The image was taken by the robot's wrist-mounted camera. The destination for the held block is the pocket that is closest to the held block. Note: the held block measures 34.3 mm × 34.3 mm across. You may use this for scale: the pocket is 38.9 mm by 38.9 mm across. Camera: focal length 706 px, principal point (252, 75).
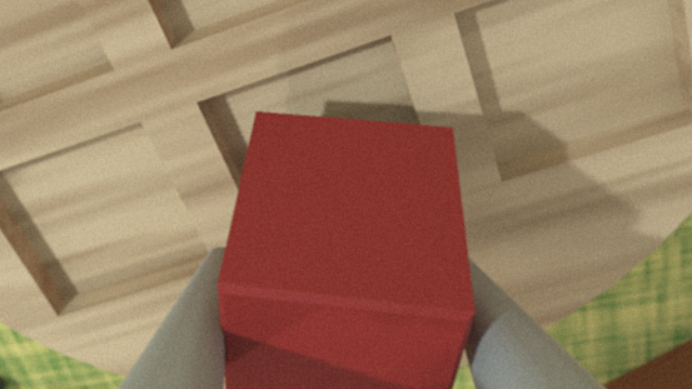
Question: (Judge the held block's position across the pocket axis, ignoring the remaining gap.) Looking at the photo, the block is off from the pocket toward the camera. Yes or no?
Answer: No
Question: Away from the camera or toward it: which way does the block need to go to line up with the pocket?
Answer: toward
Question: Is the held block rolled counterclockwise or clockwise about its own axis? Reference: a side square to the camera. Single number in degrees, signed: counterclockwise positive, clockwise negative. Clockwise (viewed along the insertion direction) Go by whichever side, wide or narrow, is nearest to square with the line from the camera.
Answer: -1
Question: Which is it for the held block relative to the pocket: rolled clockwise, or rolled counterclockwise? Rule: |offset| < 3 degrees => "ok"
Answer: Clockwise
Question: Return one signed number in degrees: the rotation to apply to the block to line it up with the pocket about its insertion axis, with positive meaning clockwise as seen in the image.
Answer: -21
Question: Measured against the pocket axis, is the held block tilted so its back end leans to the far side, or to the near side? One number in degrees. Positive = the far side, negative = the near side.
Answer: 10
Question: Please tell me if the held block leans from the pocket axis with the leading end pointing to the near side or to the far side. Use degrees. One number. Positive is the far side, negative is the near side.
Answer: -10
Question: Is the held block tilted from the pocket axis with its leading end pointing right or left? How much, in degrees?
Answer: Right, 10 degrees
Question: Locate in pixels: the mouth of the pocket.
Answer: (324, 152)
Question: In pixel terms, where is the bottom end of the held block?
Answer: (346, 184)
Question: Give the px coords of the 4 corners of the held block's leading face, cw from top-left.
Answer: (262, 112), (446, 127), (422, 248), (263, 232)
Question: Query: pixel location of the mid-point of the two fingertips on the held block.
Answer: (334, 254)
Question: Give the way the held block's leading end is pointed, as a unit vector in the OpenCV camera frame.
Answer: [0.15, -0.59, 0.79]
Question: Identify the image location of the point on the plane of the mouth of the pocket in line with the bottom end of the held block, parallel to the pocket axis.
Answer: (342, 163)
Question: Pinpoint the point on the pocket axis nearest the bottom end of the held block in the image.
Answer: (328, 172)
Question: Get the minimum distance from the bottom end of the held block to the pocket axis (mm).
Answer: 4.6 mm
